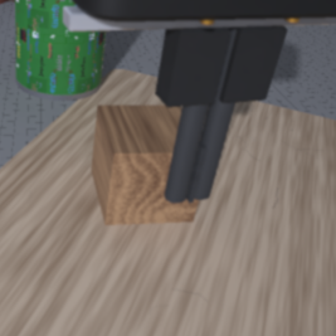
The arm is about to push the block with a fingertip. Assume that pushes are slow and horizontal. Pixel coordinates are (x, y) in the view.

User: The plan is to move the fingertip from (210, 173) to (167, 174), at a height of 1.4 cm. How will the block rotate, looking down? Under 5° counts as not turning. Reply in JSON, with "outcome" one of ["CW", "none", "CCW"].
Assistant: {"outcome": "none"}
